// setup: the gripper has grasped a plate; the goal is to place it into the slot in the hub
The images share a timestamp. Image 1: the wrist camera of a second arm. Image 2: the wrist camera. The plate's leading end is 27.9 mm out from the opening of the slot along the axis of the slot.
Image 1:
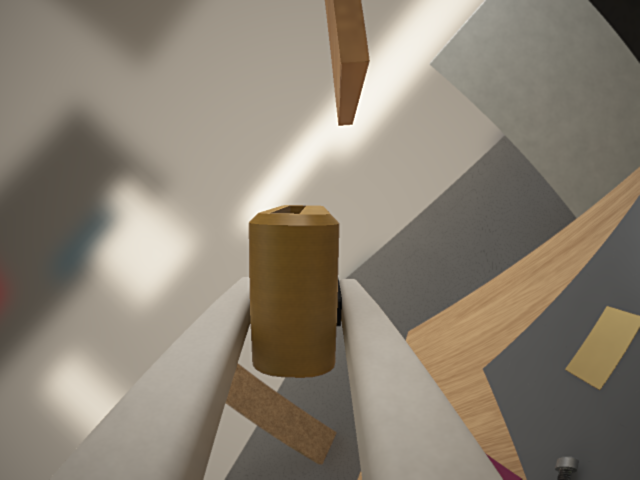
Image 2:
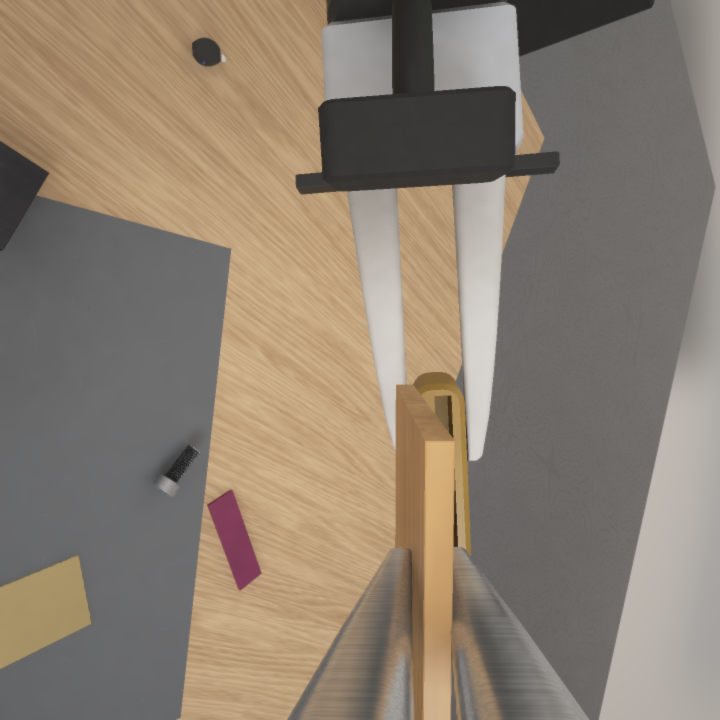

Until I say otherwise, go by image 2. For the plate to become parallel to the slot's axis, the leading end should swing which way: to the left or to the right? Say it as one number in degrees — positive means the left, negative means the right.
-6

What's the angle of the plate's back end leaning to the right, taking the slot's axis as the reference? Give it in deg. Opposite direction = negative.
6

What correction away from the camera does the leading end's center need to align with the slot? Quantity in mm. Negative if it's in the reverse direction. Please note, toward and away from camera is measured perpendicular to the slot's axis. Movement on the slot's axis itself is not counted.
9.7

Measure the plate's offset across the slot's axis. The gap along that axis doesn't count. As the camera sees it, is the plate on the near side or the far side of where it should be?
the near side

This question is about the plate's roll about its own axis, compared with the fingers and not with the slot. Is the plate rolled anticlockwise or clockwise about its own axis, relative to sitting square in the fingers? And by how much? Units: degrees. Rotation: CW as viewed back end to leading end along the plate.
3° clockwise

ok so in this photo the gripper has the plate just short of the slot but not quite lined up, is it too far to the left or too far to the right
too far to the left

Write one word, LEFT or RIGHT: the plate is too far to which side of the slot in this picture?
LEFT

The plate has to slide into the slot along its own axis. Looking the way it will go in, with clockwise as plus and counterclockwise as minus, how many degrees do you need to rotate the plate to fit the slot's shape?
-3°

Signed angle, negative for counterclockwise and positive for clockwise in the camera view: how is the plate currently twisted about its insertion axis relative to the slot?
3°
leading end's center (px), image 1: [349, 104]
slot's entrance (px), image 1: [293, 208]
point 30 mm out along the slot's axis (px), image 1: [295, 104]
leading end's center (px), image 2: [403, 483]
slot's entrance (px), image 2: [446, 482]
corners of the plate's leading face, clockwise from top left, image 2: [395, 384], [412, 384], [411, 579], [395, 579]
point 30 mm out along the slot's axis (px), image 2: [452, 515]
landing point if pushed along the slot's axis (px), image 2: [405, 457]
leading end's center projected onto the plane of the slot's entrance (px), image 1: [347, 210]
